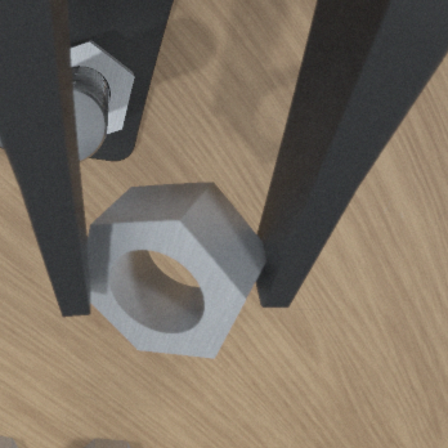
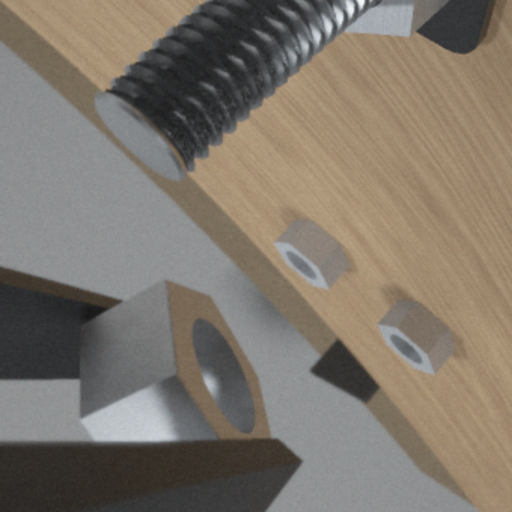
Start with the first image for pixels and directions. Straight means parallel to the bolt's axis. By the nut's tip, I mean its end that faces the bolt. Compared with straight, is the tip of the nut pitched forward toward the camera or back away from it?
The tip is pitched forward toward the camera.
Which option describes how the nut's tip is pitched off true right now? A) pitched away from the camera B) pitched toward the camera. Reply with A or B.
B
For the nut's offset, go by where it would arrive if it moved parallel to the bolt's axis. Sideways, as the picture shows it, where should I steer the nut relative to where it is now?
Further left
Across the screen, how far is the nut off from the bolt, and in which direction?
29.7 mm to the right
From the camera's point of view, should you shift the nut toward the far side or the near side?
The near side
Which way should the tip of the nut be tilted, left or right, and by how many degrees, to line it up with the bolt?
Left, 30 degrees
